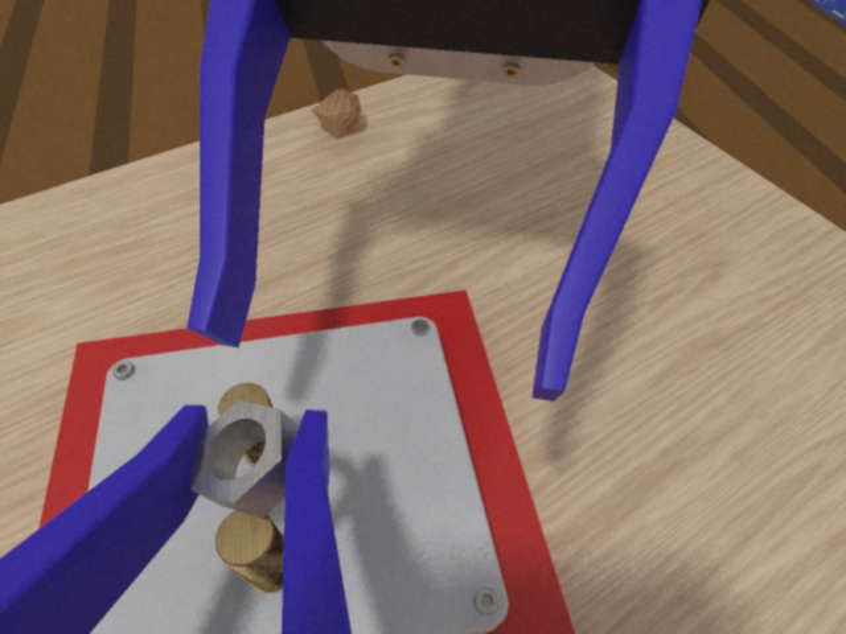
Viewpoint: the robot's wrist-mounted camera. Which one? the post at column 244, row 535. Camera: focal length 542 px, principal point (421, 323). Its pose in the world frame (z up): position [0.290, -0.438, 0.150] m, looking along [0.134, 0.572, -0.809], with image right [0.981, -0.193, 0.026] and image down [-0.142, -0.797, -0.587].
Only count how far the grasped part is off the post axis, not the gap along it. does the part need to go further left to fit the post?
yes

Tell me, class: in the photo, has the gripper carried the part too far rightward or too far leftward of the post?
It has carried it too far rightward.

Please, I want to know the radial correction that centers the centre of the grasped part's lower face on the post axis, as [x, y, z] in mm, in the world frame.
[-4.8, -12.1, 0.0]

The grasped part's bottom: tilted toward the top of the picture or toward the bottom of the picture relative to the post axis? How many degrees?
1° down

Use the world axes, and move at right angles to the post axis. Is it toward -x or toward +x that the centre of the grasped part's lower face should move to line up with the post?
-x

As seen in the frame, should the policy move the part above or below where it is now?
Below

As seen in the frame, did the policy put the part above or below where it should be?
Above

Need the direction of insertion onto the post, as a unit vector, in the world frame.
[0.00, 0.00, -1.00]

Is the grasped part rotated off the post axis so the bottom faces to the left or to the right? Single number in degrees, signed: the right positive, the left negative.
+19

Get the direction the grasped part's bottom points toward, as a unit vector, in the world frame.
[0.31, -0.08, -0.95]

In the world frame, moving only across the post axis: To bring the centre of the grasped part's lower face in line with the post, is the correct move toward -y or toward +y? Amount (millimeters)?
12.1 mm -y

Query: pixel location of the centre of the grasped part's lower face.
(263, 467)

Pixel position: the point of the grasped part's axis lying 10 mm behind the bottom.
(236, 448)

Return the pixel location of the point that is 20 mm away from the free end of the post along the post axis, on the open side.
(216, 503)

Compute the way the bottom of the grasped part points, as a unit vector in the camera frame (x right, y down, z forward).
[0.30, 0.57, 0.77]

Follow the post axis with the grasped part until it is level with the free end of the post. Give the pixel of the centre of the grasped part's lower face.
(266, 473)
